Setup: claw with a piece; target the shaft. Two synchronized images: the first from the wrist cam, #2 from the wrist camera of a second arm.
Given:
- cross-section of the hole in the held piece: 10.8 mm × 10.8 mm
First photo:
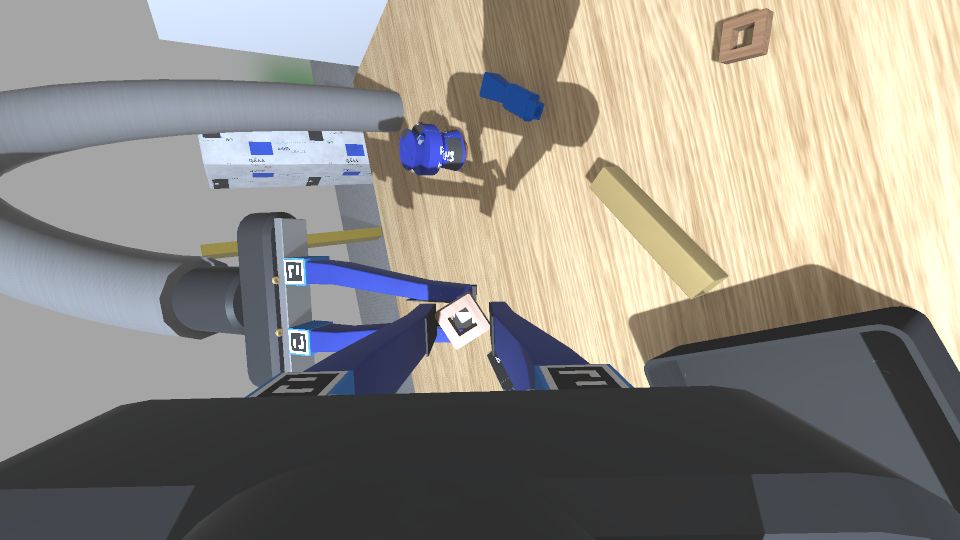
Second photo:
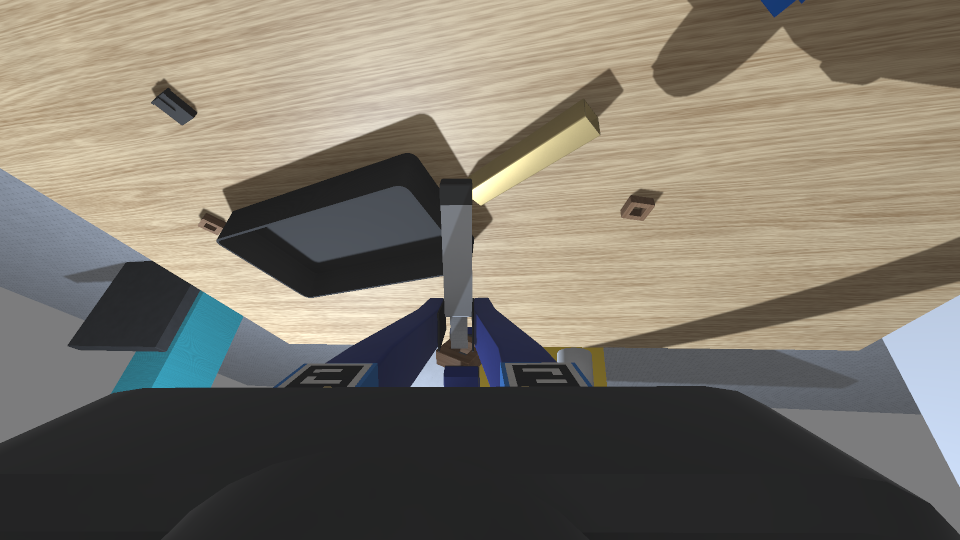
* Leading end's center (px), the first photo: (463, 317)
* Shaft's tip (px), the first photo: (463, 320)
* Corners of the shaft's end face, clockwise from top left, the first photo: (454, 311), (471, 312), (471, 328), (454, 328)
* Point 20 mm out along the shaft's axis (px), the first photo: (461, 330)
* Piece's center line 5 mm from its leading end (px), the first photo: (462, 320)
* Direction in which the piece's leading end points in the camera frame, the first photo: [0.02, -0.11, 0.99]
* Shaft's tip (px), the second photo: (459, 343)
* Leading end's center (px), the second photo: (462, 346)
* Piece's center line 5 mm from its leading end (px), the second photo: (462, 354)
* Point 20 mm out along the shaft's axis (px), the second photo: (460, 374)
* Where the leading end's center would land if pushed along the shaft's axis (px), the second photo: (462, 343)
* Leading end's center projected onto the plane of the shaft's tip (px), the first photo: (463, 317)
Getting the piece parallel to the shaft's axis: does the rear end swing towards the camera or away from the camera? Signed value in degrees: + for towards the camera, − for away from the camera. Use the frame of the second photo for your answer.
0
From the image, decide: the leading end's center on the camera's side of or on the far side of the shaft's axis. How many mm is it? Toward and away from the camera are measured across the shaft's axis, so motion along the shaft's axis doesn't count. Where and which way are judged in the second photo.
0.0 mm
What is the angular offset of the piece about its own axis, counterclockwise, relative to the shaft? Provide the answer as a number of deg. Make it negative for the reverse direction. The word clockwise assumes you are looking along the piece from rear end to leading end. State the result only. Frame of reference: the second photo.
33
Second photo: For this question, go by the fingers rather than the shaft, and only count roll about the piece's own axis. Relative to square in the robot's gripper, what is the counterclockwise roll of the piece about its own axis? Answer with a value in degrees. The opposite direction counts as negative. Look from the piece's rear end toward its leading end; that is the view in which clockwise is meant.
31
